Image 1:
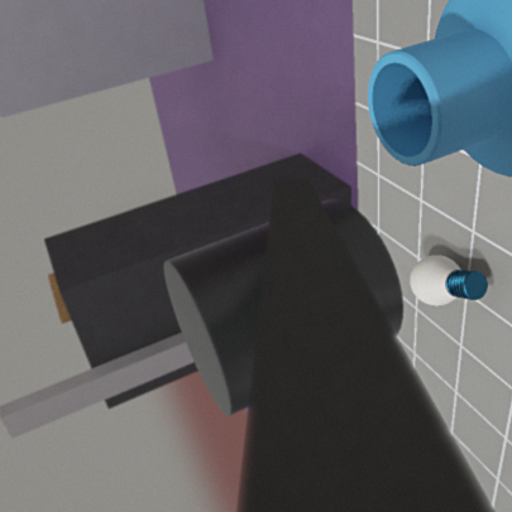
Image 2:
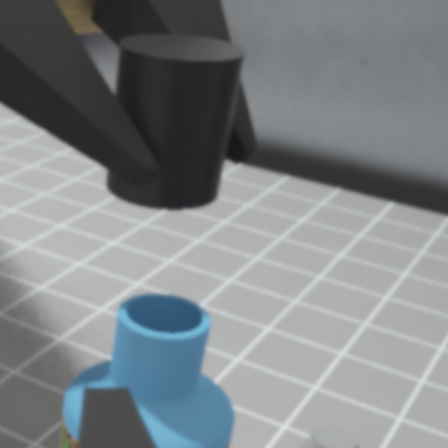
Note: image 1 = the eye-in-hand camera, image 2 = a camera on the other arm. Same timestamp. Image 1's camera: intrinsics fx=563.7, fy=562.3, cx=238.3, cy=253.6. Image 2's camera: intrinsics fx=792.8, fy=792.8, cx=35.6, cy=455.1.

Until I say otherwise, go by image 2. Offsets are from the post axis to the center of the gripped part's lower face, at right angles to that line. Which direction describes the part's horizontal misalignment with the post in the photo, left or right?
Left
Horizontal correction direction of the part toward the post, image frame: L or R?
R
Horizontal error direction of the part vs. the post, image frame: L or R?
L
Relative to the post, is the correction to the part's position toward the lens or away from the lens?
Toward the lens
